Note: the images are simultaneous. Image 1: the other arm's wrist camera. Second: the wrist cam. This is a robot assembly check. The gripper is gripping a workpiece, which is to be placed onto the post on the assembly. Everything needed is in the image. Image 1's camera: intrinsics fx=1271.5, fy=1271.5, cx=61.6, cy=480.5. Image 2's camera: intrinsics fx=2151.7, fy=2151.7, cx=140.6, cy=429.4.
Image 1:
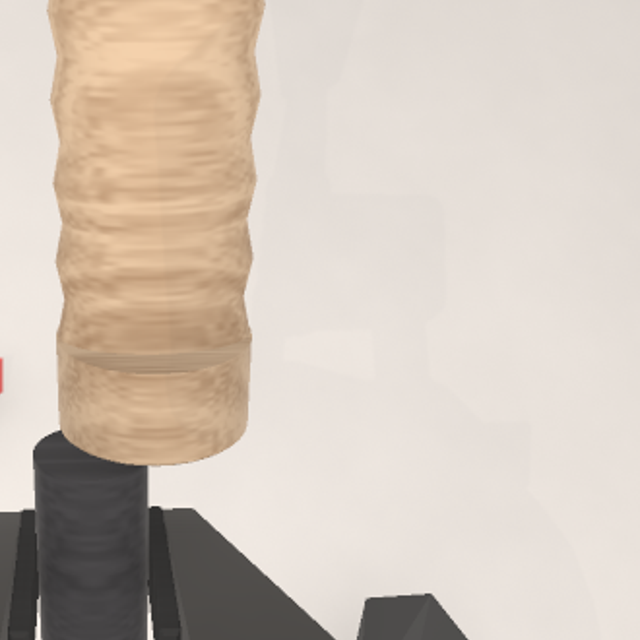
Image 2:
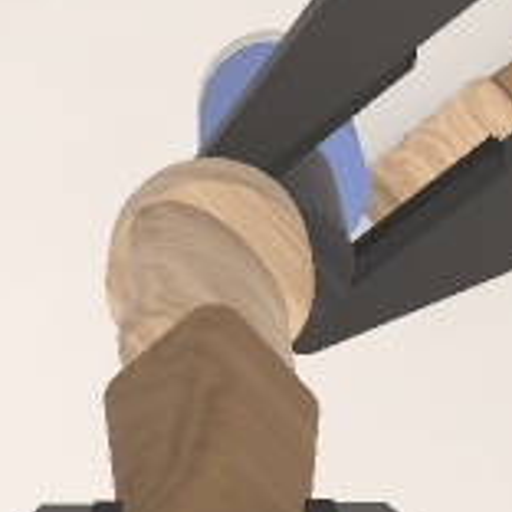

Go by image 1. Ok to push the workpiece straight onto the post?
No. Move the workpiece 0.0066 m to the left and 0.0058 m toward the viewer. Then guide it straight on.
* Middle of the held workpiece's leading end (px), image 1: (152, 421)
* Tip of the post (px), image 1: (90, 451)
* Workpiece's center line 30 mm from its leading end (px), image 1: (154, 142)
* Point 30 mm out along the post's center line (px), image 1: (85, 166)
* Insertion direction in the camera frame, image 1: [0.03, 0.87, 0.50]
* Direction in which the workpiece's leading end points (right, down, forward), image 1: [0.03, 0.87, 0.50]
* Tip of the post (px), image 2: (294, 265)
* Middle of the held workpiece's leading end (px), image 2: (209, 254)
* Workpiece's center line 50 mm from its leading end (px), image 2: (211, 422)
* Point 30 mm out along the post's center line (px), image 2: (308, 358)
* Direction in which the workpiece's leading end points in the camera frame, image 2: [0.03, -0.34, 0.94]
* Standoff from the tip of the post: 0.0005 m
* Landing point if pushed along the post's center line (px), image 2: (209, 253)
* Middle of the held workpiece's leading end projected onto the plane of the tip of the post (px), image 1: (152, 425)
